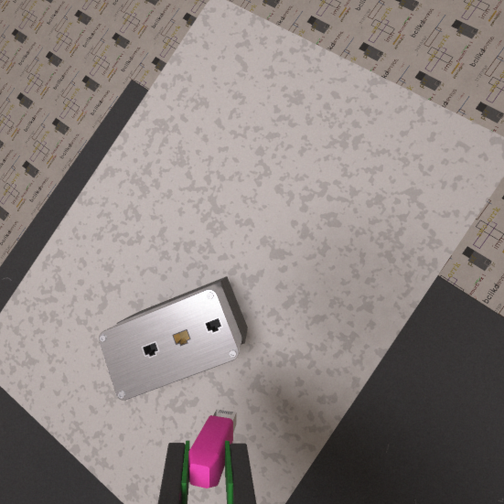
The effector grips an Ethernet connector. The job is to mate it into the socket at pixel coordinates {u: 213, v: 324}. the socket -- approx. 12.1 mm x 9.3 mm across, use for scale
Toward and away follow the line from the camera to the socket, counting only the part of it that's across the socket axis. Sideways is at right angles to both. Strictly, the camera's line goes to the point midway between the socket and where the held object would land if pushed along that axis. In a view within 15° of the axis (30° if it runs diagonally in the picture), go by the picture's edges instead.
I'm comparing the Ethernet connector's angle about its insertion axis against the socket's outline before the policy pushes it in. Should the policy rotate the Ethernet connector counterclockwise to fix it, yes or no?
Yes.

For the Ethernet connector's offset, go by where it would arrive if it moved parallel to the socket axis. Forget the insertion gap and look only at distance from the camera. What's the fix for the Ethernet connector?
Move it toward the camera.

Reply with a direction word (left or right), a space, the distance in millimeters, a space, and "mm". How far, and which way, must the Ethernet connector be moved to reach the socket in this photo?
left 29.5 mm

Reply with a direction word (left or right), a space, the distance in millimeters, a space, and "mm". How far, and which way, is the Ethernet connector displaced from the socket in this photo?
right 29.5 mm

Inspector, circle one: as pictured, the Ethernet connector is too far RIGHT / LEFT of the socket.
Right

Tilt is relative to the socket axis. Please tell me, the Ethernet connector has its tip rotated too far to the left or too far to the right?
Too far to the right.

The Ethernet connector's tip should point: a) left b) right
a

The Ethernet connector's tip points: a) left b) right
b
